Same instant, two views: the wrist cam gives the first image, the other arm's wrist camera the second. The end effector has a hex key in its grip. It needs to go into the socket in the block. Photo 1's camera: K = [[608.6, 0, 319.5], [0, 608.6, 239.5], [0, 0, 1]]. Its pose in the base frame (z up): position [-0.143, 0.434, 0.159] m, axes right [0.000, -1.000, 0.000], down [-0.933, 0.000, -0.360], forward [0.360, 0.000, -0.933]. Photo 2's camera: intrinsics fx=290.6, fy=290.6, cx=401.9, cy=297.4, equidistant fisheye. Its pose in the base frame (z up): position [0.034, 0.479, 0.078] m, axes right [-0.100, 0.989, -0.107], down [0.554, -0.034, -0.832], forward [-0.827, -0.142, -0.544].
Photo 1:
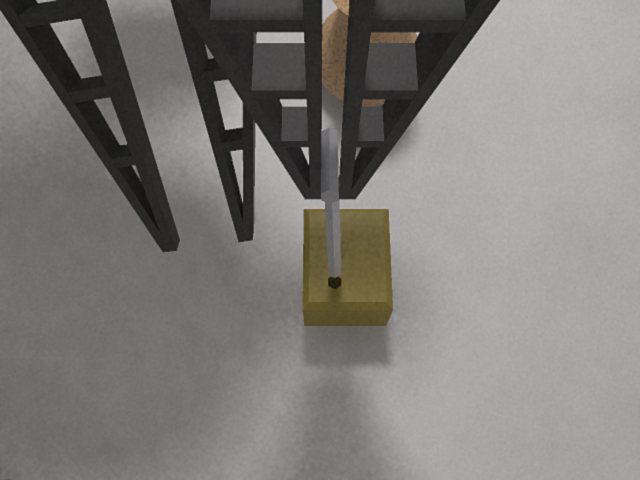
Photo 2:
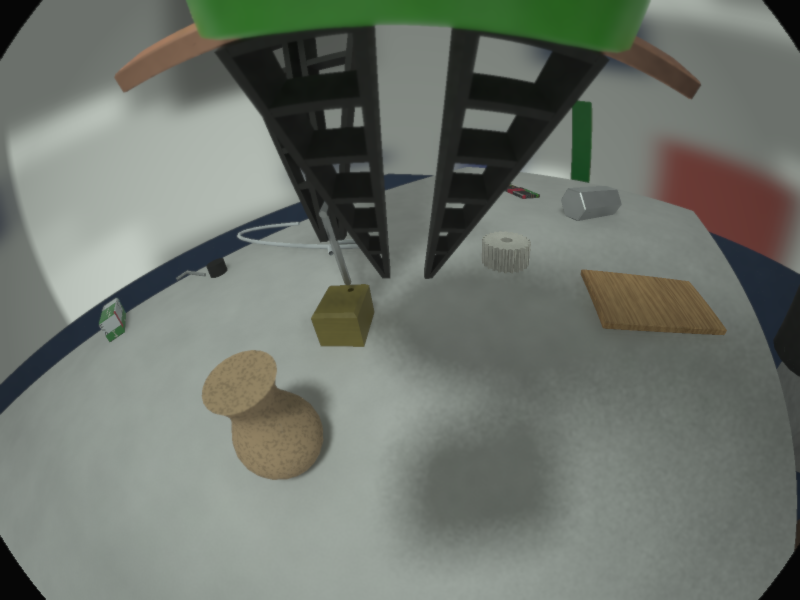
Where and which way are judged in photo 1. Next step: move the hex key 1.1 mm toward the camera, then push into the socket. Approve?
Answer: Not yet. Tilt the hex key's rear end 4° right and 18° toward the camera, pivoting on its lower end. Then make that move, and slide it straight in.
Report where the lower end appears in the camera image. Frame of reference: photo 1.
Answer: (334, 272)
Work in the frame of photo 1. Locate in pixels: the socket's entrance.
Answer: (334, 282)
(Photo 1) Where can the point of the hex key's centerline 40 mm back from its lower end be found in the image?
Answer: (330, 161)
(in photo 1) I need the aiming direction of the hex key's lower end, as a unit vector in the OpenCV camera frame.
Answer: [0.04, 0.64, 0.77]
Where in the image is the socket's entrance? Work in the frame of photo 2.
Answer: (350, 289)
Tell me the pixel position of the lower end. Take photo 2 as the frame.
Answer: (348, 283)
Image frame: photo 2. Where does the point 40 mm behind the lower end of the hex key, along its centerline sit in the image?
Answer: (327, 223)
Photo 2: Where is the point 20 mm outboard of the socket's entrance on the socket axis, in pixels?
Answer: (342, 256)
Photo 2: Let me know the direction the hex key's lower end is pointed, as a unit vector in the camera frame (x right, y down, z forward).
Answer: [0.09, 0.62, 0.78]
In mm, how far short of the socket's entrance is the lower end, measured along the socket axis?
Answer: 4.9 mm
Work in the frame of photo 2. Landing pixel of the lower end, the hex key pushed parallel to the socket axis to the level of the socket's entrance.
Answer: (350, 291)
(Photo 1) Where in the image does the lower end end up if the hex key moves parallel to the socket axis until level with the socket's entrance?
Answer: (334, 278)
